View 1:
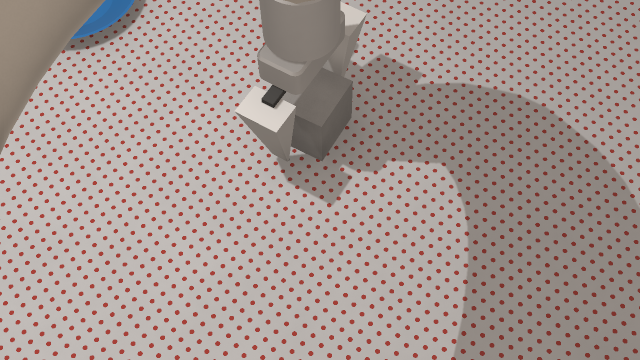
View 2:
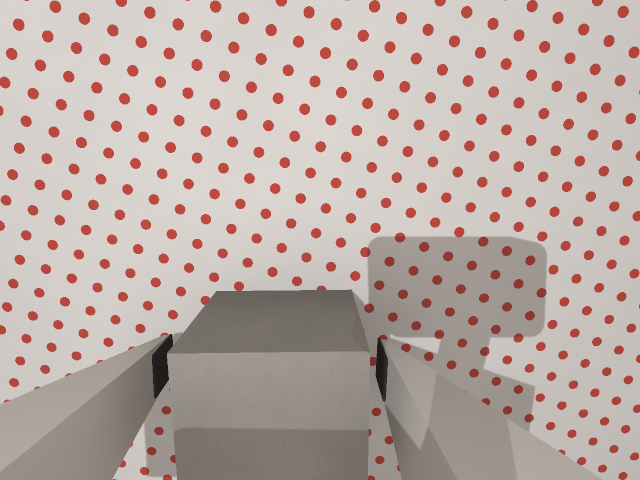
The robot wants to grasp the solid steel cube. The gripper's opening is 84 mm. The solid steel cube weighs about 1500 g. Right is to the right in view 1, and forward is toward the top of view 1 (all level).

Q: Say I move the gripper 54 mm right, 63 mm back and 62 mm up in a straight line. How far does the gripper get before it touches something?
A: About 36 mm
